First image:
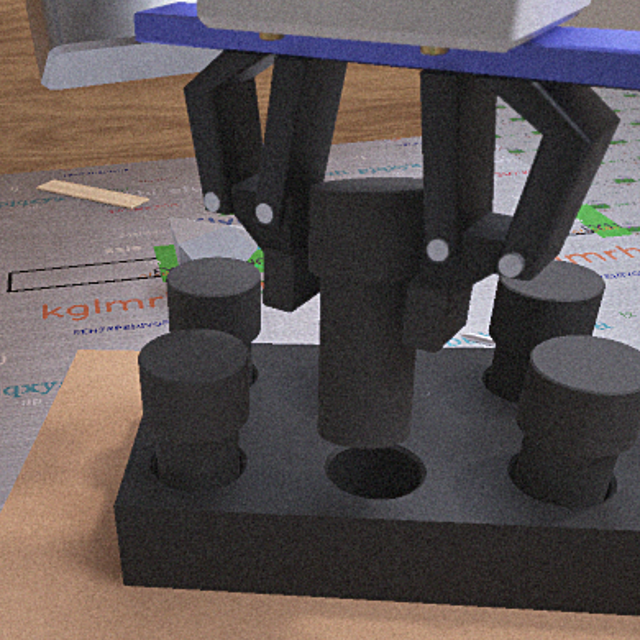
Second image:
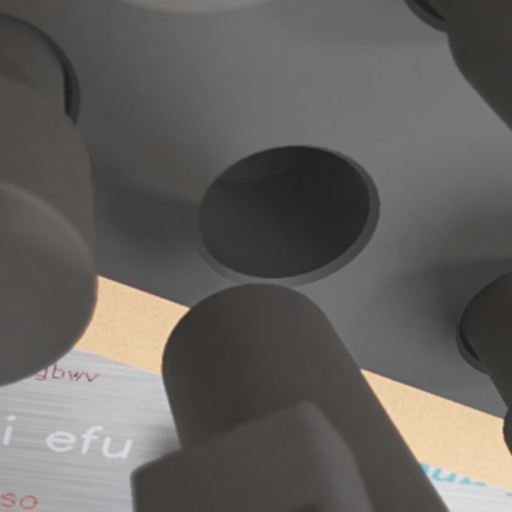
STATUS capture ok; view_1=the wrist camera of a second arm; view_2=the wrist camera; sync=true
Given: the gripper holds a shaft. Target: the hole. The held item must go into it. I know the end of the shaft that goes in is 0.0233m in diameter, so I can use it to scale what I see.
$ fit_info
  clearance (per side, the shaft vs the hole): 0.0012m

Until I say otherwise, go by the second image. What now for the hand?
Swing the shaft's back end 7° left and 9° away from the camera, pivoting on its tip. Move the shaft 10.7 mm right and 3.5 mm towards the camera. Then slide it straight in.

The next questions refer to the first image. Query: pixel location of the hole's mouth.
(374,468)

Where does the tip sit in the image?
(363,430)

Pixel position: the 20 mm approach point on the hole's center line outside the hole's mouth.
(381,407)

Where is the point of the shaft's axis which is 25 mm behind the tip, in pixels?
(367,335)

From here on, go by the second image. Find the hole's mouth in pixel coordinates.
(285,220)

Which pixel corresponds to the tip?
(248,360)

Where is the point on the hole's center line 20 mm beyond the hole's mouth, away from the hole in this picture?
(326,328)

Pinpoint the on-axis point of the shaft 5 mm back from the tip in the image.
(260,387)

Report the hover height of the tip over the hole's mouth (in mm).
19.1

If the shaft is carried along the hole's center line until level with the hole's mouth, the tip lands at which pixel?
(221,255)

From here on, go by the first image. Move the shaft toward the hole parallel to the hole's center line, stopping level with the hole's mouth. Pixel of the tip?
(357,489)
